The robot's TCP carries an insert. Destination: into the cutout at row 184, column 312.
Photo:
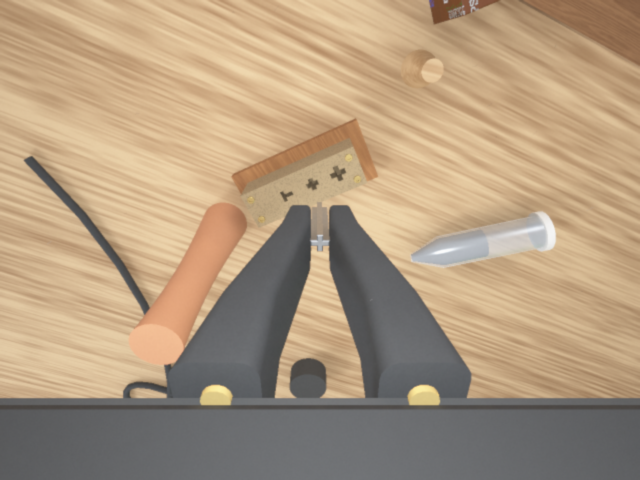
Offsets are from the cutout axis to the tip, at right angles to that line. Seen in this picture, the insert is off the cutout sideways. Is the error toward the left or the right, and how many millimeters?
Toward the right, 4 mm
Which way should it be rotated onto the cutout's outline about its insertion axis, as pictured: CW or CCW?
CCW
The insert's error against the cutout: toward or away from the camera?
Toward
